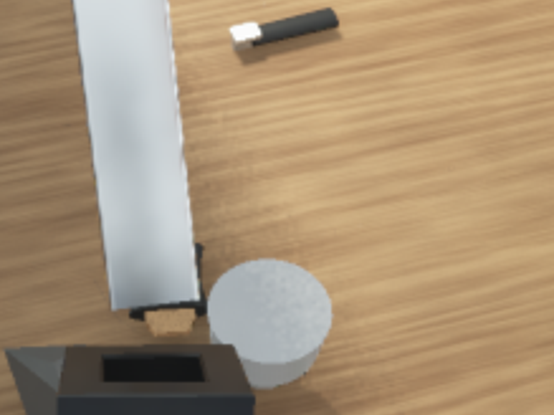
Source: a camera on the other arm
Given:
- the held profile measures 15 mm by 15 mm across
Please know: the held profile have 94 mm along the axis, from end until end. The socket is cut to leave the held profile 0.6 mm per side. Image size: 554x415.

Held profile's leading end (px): (152, 297)
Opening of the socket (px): (152, 367)
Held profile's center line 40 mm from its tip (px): (124, 55)
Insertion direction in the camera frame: [0.00, 0.97, 0.26]
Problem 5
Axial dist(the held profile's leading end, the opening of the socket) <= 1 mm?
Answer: No
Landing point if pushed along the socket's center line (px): (152, 351)
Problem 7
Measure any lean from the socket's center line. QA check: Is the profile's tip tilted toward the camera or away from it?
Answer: The tip is tilted 3° toward the camera.
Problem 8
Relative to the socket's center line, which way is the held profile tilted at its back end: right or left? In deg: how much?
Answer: Left, 7°
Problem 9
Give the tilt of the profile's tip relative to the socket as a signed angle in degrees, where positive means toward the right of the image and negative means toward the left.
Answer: +7°
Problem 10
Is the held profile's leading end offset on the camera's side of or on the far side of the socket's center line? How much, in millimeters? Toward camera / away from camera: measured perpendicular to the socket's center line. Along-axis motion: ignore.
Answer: Far side, 10 mm
